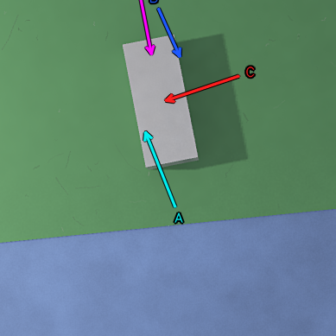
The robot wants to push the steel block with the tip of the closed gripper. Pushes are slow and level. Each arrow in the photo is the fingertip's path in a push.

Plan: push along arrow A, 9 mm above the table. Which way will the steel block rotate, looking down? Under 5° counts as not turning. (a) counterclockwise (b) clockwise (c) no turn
b
